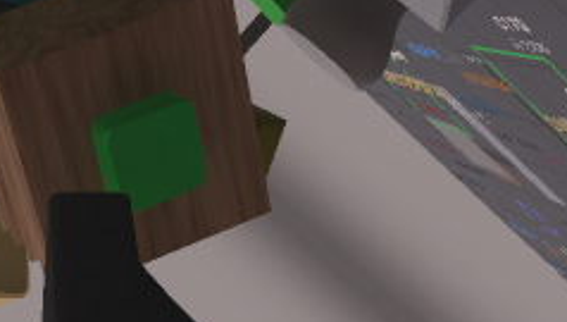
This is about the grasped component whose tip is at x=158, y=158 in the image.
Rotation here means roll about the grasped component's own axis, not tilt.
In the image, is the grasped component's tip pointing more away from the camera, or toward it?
toward
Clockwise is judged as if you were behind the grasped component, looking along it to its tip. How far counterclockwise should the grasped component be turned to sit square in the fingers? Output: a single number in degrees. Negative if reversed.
32
